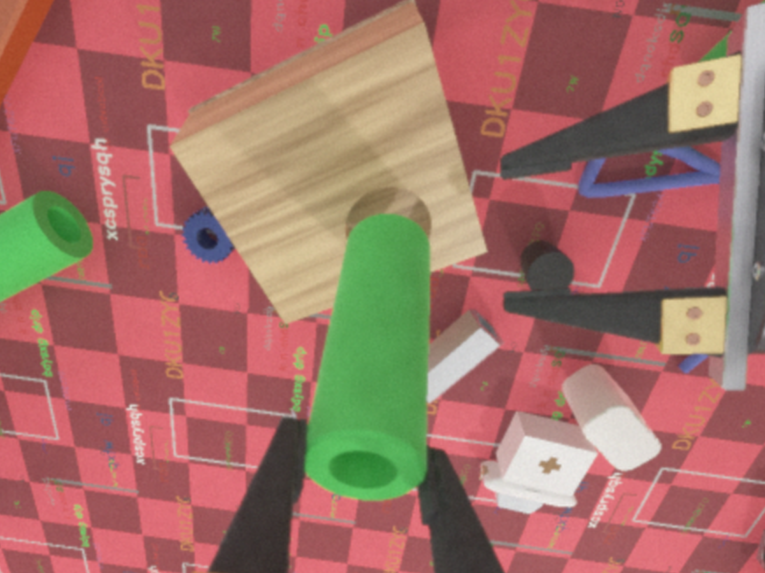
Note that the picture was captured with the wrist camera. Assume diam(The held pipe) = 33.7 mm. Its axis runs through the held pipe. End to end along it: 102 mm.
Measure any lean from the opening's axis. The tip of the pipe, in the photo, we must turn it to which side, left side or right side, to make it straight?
left

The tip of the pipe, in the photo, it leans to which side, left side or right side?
right

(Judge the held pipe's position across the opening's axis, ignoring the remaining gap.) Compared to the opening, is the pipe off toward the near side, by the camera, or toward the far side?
Toward the far side, 3 mm.

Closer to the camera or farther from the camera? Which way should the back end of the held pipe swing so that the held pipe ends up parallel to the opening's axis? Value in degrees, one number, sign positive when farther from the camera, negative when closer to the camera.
-3

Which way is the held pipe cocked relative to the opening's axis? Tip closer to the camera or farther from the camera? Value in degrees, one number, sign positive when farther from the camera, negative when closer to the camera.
-3
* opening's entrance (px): (388, 228)
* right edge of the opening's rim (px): (431, 222)
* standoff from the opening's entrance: 12 mm
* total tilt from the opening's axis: 8°
